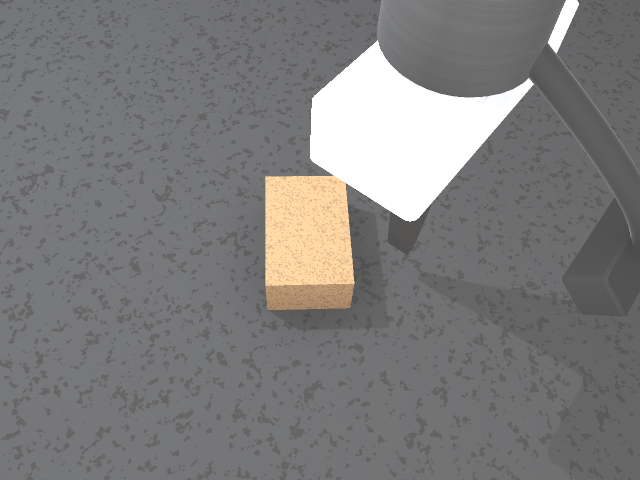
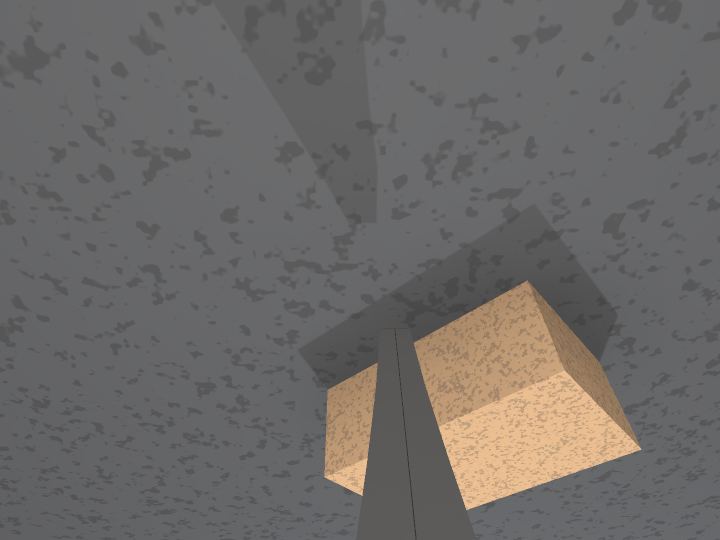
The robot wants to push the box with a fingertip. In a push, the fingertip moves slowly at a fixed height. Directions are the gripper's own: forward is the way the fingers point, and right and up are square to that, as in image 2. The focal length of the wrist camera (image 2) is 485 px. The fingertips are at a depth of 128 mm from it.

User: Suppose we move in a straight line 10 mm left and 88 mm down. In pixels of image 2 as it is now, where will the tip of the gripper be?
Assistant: (357, 493)

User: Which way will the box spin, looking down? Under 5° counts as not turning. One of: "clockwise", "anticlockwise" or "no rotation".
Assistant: anticlockwise
